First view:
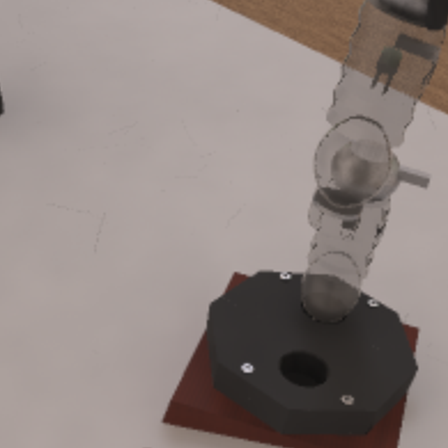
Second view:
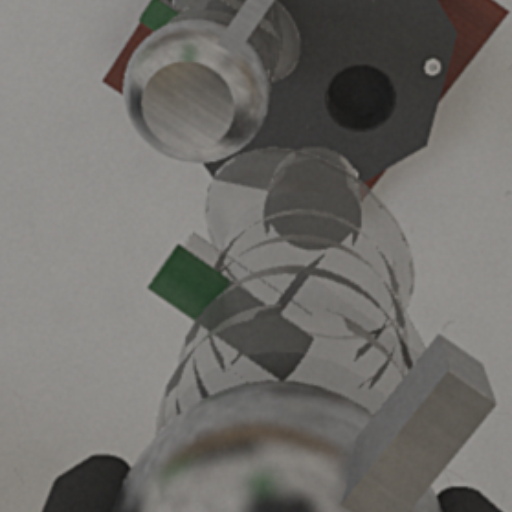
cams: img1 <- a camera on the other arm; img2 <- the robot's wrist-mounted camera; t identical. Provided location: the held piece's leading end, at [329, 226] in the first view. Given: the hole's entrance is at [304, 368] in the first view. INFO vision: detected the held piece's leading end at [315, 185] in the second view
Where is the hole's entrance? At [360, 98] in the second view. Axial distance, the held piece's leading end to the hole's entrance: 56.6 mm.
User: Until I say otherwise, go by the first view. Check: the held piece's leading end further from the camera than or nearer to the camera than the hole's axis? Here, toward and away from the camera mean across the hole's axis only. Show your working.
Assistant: The first view: tip at [329, 226], hole at [304, 368]
The second view: tip at [315, 185], hole at [360, 98]
Let g be the gap along the axis, d the offset away from the first view's camera, and s the offset to the right in the first view
s ≈ -5.6 mm
In the first view it looks 49.5 mm out along the axis: 0.74 g + 0.67 d + 0.01 s = 49.5
In the second view it looks 15.4 mm out along the axis: 0.33 g - 0.65 d - 0.69 s = 15.4
Solving: g = 56.9 mm, d = 11.1 mm
Answer: further
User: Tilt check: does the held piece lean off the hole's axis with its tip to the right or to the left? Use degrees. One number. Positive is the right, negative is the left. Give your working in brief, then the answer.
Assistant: Tip at [329, 226]
50 mm back along its center line: [382, 79]
If it were straight, that would be at [370, 79]
The difference has a component of 11.4 px to the right
At about 3.37 px/mm, that's 11.4 / 3.37 = 3.4 mm
Its tail end leans asin(3.4 / 50) = 4° that way, so its tip points to the left
Answer: -4
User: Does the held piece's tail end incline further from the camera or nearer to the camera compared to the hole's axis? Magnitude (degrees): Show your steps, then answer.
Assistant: If it were straight, the held piece would be seen about 59° from end-on
It's seen about 63° from end-on
Its tail end leans 63 - 59 = 4° further from the camera, so its tip points nearer to the camera
Answer: further, 4°
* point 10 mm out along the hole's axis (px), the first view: [309, 350]
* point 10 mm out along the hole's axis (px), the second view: [362, 110]
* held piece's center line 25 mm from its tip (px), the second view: [309, 244]
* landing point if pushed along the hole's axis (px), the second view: [317, 93]
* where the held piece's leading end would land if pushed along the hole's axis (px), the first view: [296, 346]
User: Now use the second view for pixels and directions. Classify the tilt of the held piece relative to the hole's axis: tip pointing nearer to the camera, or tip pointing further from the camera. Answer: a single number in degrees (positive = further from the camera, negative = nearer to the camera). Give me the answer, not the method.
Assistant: 6
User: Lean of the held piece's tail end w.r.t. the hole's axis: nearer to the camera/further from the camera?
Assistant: nearer
